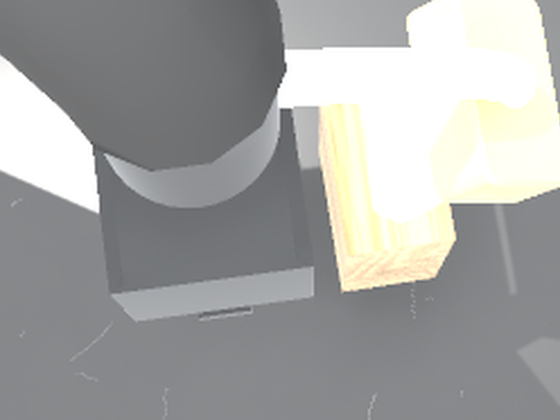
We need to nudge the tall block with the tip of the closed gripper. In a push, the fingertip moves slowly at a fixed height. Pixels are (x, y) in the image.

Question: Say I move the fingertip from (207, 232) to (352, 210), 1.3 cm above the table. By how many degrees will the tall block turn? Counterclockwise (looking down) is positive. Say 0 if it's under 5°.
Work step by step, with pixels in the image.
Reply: In the image, it goes mostly right.
The center of mass is at (381, 190). Projected to the push's height, it's at (378, 205).
The push's line passes through the center of mass.
Pushing right, through the center of mass, slides it with almost no turn.
Answer: 0
